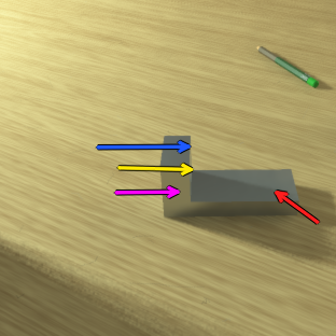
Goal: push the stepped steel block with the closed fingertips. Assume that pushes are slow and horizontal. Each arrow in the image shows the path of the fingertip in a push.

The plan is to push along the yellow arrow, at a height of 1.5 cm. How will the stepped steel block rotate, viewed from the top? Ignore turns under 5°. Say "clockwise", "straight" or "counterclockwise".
clockwise
